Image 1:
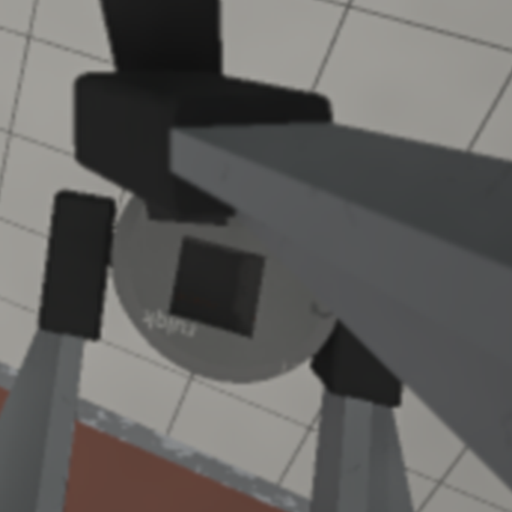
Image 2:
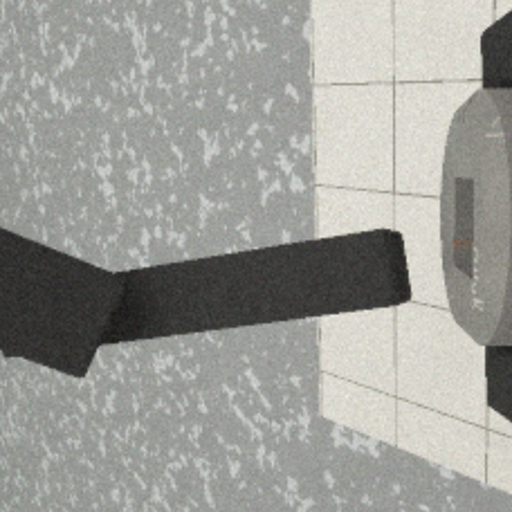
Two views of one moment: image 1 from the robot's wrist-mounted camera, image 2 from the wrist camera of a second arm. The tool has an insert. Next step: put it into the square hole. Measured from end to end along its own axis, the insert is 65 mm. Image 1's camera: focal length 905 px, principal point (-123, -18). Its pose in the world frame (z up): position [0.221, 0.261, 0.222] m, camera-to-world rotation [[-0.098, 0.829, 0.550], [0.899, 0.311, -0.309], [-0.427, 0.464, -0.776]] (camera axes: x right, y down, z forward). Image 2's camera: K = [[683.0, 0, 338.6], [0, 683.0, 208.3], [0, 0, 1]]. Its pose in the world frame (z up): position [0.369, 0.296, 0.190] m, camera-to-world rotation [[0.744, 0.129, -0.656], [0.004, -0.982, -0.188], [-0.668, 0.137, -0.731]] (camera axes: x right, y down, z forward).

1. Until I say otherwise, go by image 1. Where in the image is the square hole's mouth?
(216, 285)

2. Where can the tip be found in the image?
(188, 189)

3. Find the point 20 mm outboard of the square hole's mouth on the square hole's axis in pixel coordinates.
(237, 289)

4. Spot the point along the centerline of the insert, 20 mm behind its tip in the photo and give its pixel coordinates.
(180, 128)

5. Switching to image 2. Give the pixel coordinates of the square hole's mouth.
(463, 225)

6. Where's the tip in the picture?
(401, 265)

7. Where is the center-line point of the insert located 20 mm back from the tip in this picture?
(270, 285)

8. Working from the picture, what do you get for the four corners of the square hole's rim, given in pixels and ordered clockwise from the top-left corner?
(454, 177), (474, 179), (472, 280), (453, 265)

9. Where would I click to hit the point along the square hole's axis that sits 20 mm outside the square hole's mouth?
(301, 225)

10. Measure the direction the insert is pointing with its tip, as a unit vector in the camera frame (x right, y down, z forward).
[0.95, -0.17, -0.27]

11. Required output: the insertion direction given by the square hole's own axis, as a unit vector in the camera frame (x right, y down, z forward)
[1.00, 0.00, 0.02]

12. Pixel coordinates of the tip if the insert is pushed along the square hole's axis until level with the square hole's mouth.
(445, 265)

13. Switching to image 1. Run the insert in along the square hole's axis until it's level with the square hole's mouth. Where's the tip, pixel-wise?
(184, 192)

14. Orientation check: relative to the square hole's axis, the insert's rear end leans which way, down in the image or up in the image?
up

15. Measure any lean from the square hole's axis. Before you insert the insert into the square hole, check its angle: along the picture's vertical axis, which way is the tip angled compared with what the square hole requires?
Down

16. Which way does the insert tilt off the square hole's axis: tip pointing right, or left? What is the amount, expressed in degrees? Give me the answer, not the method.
6 degrees right

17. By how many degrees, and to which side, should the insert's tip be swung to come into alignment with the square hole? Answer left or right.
6 degrees, left

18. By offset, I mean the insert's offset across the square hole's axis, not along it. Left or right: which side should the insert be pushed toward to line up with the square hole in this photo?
right

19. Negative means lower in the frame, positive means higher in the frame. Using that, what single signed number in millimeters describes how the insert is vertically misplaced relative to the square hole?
+13.2 mm

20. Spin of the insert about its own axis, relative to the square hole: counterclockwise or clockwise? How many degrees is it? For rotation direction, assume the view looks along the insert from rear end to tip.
9 degrees counterclockwise

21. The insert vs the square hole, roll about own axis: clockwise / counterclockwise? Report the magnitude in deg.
9 degrees counterclockwise
